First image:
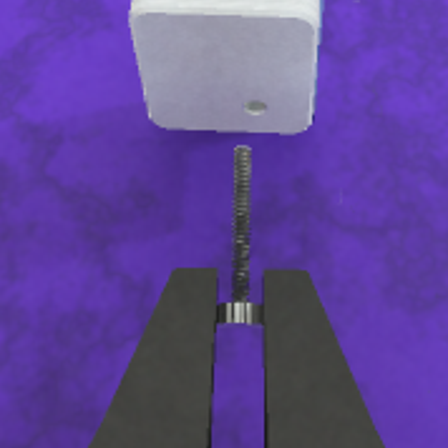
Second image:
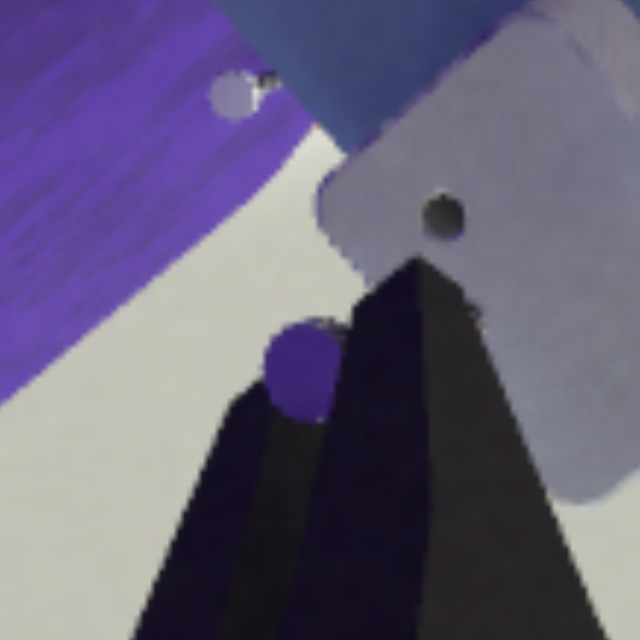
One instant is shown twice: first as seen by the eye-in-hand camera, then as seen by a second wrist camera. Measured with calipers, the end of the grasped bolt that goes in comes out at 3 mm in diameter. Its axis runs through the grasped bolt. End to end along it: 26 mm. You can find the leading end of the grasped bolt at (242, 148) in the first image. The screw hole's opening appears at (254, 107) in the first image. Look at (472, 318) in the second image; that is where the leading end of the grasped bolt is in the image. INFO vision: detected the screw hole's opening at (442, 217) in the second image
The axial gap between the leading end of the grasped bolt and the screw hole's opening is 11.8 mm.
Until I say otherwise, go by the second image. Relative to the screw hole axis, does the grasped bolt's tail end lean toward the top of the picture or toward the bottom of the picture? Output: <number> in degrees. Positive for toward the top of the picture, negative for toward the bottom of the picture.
8
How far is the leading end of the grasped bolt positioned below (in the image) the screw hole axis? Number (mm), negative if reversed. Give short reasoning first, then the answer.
Tip at (472, 318), screw hole at (442, 217)
Gap along the axis ≈ 11.8 mm
Pushed straight in, it lands at (511, 276)
Its miss has a component of 52.6 px toward the bottom of the picture
Scale that way ≈ 11.26 px/mm
Offset = 52.6 / 11.26 = 4.7 mm
=> 4.7
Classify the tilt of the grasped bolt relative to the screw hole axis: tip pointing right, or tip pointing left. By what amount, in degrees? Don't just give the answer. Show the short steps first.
Tip at (472, 318)
20 mm back along its center line: (348, 359)
If it were straight, that would be at (392, 402)
The difference has a component of 46.9 px left
At about 13.27 px/mm, that's 46.9 / 13.27 = 3.5 mm
Its tail end leans asin(3.5 / 20) = 10° that way, so its tip points right
=> Right, 10°
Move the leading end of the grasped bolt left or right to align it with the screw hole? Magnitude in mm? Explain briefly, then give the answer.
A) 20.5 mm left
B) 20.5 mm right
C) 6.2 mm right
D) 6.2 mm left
Tip at (472, 318), screw hole at (442, 217)
Gap along the axis ≈ 11.8 mm
Pushed straight in, it lands at (511, 276)
Its miss has a component of 70.1 px right
Scale that way ≈ 11.35 px/mm
Offset = 70.1 / 11.35 = 6.2 mm
=> D
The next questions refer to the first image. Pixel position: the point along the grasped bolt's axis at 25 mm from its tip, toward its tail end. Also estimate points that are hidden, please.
(240, 318)
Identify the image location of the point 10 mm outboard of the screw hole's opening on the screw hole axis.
(251, 160)
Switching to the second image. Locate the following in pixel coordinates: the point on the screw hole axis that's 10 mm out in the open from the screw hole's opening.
(405, 249)
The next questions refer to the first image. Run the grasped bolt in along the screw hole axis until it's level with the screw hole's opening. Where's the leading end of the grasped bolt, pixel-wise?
(246, 84)
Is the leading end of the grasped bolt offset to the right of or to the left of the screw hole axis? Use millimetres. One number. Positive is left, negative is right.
1.6
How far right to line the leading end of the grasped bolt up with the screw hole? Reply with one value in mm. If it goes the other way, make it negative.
1.6
